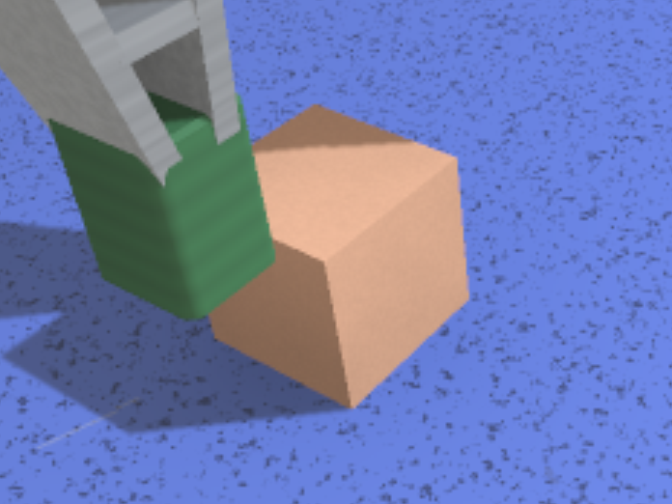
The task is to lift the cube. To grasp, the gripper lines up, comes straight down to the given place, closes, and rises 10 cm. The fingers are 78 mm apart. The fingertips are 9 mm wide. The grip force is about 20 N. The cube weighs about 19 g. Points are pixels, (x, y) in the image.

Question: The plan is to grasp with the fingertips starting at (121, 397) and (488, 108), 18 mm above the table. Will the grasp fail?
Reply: No.
